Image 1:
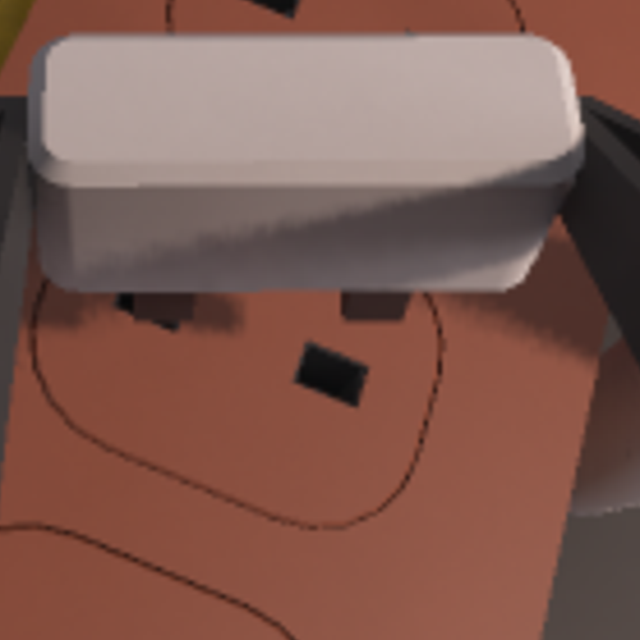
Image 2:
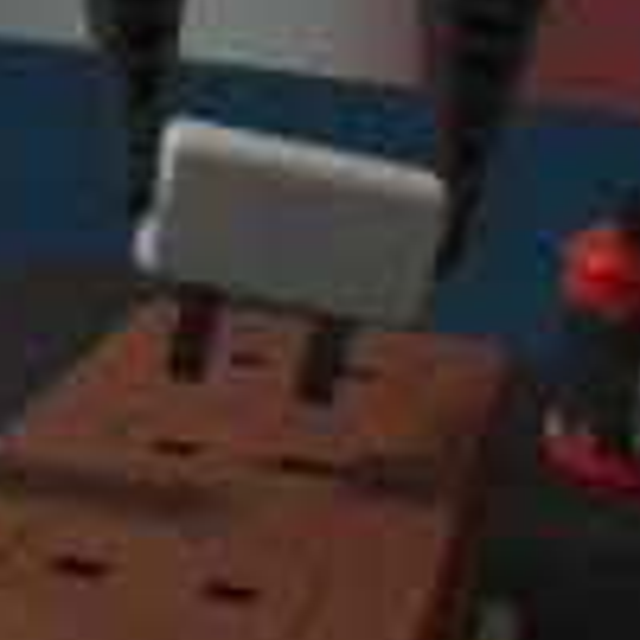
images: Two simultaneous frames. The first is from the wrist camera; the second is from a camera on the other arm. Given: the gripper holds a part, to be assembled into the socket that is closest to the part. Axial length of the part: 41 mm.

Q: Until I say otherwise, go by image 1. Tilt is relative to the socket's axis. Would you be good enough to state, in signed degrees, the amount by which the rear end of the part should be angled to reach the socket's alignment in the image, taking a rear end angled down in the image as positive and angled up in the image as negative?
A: +3.6°
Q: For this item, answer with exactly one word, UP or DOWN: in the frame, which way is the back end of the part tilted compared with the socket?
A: UP
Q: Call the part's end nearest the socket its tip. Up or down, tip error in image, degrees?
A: Down 3.6°
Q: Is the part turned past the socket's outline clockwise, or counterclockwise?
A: counterclockwise
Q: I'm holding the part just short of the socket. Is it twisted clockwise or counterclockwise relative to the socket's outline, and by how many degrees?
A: Counterclockwise, 19.7 degrees.
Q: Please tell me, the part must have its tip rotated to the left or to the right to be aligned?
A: To the left.
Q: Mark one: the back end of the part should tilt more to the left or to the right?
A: right
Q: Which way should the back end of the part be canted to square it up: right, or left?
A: It should be canted right.
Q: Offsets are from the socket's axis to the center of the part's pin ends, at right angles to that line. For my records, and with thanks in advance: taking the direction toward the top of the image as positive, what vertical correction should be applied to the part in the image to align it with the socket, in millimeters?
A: +0.9 mm
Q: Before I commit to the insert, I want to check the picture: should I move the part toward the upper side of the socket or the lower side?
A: Move it toward the upper side in the picture.
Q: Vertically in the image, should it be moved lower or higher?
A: Higher
